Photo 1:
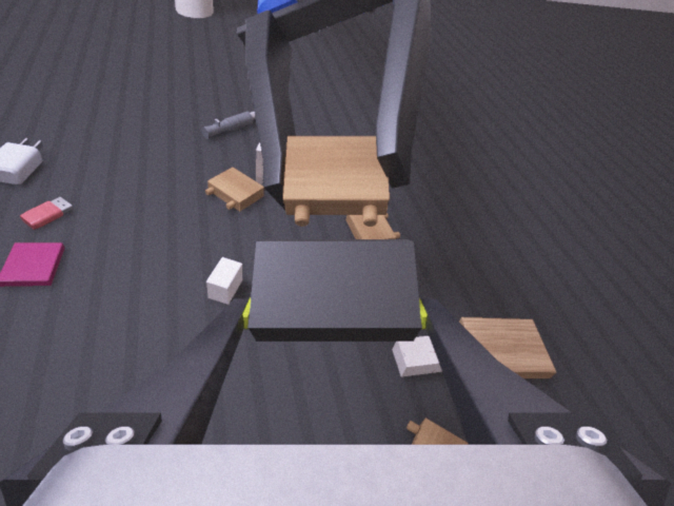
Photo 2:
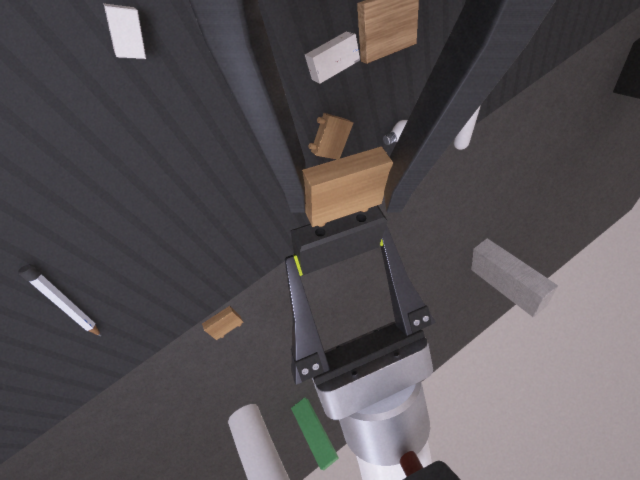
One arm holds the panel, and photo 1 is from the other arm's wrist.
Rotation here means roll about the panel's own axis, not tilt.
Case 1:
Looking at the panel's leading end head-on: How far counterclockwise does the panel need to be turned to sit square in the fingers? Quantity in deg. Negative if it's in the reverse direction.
22

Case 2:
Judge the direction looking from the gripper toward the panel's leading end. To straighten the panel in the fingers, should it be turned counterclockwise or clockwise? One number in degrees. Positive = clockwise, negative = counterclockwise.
22

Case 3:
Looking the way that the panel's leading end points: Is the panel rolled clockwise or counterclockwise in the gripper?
Counterclockwise

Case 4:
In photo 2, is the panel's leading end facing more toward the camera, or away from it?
Away

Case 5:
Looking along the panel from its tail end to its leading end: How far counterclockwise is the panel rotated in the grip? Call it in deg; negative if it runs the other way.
22
